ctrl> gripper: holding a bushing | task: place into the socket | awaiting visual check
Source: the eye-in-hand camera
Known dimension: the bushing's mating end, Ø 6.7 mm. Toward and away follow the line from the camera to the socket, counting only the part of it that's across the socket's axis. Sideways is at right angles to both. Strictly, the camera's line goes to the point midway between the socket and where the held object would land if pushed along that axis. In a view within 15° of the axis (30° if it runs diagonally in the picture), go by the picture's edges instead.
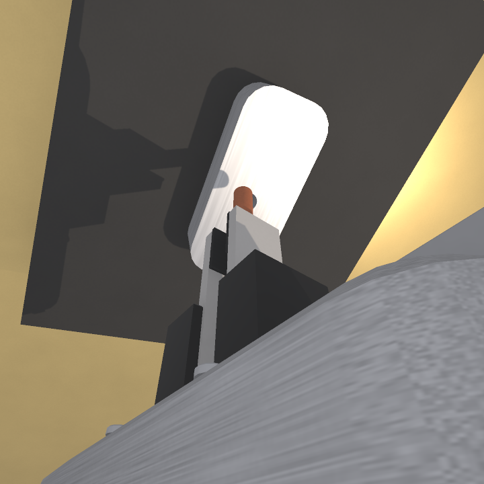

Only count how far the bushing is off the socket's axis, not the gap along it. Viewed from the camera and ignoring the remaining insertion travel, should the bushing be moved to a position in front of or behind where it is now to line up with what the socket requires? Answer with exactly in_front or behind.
behind
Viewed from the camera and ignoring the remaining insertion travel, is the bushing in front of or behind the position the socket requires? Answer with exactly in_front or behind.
in_front
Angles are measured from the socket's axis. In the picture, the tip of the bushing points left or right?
right
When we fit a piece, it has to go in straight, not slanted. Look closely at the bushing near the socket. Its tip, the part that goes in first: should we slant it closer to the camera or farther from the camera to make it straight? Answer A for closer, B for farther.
B
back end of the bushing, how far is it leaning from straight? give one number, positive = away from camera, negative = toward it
+9°
